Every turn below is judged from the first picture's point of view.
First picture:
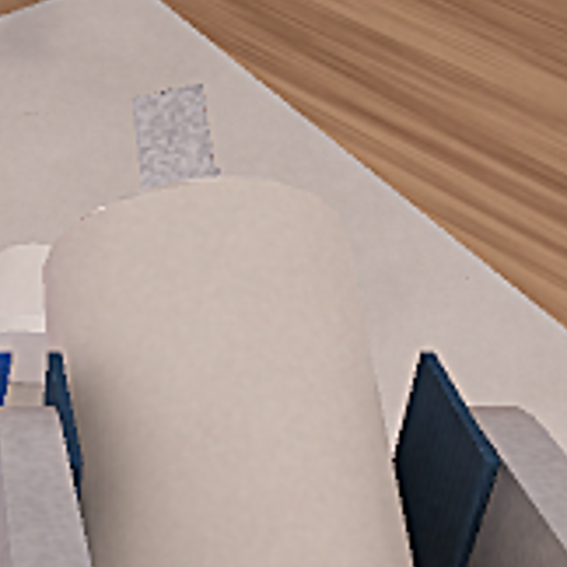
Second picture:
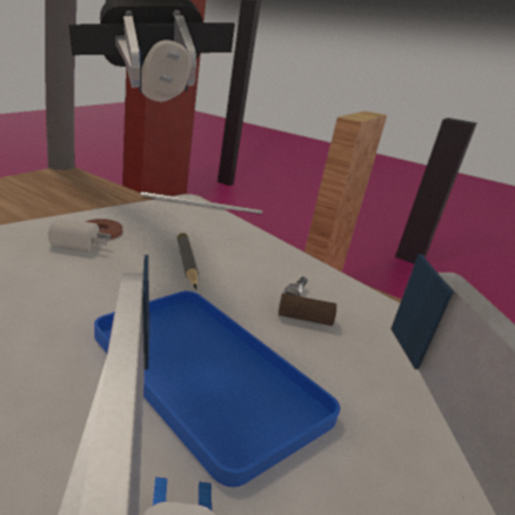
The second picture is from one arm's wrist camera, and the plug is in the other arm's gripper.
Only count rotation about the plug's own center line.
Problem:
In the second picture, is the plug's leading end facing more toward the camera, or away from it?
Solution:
Toward
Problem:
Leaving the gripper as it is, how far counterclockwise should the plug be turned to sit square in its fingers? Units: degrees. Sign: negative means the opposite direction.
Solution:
-19
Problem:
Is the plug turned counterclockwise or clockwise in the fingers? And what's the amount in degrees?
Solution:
19 degrees counterclockwise
